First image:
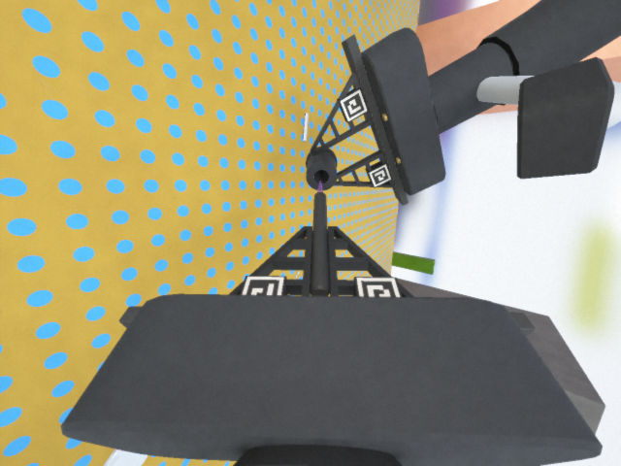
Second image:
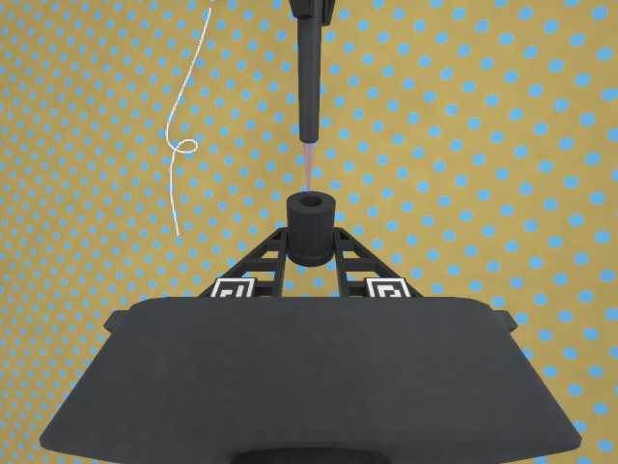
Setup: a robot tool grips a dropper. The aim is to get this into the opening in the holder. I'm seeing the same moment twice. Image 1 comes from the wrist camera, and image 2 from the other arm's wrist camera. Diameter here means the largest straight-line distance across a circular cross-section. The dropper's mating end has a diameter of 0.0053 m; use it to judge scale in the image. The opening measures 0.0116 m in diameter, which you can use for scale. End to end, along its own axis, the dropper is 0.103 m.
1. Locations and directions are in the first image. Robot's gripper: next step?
It's lined up and straight, so guide it straight in.
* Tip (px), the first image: [320, 181]
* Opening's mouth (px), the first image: [321, 176]
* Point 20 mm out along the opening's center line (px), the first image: [321, 188]
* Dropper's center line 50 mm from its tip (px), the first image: [320, 218]
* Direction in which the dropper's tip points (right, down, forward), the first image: [0.03, -0.60, 0.80]
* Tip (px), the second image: [308, 192]
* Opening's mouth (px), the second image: [311, 201]
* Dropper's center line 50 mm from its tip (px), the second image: [309, 67]
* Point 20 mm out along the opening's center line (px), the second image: [311, 160]
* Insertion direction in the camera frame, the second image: [-0.01, 0.84, 0.54]
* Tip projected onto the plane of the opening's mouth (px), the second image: [308, 199]
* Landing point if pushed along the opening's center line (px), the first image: [320, 179]
